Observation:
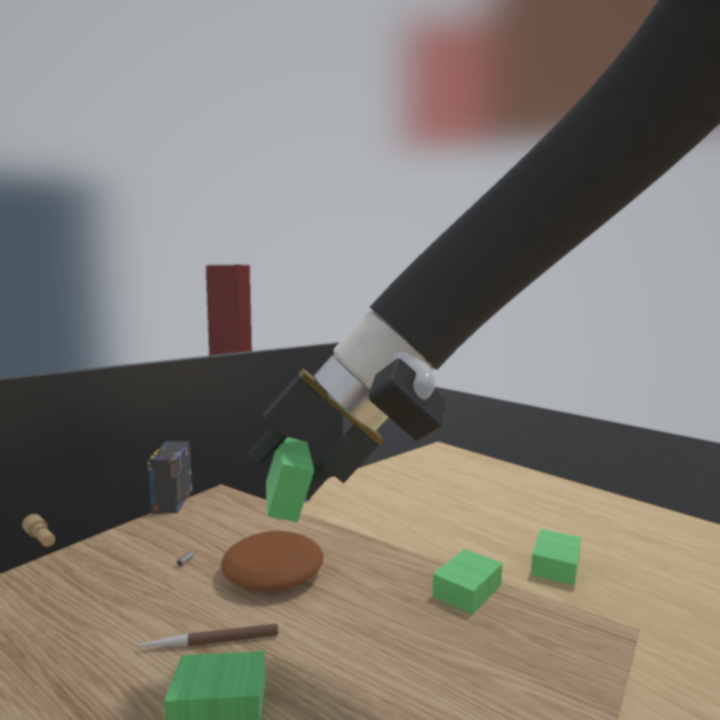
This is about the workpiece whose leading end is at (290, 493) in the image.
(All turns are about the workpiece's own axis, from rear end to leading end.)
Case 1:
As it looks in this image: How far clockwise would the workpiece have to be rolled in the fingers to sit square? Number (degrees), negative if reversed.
25
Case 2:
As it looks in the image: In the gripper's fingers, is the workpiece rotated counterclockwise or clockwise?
counterclockwise
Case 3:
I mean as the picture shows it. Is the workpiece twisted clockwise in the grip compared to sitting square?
no
